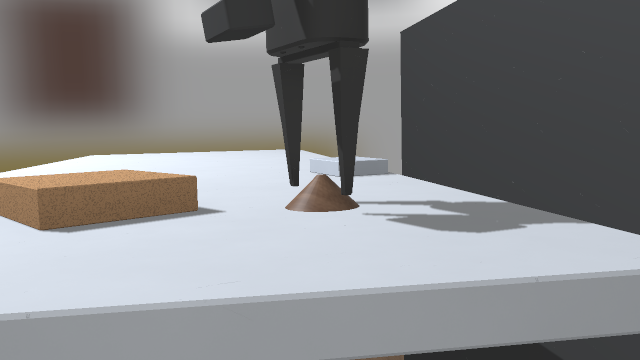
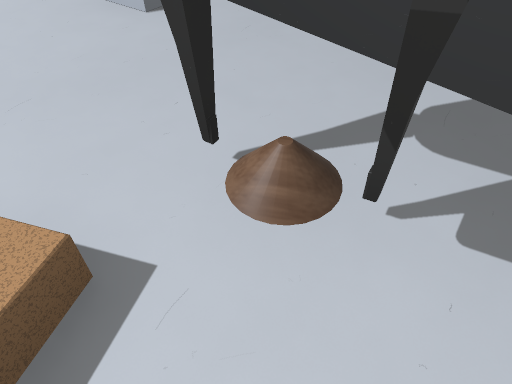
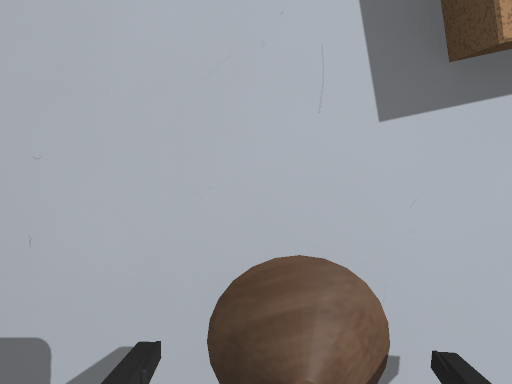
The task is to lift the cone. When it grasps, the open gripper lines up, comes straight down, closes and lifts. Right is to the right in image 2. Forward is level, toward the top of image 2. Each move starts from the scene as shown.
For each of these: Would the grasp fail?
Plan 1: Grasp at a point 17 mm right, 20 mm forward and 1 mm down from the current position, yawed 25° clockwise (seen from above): Yes.
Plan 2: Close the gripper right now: Yes.
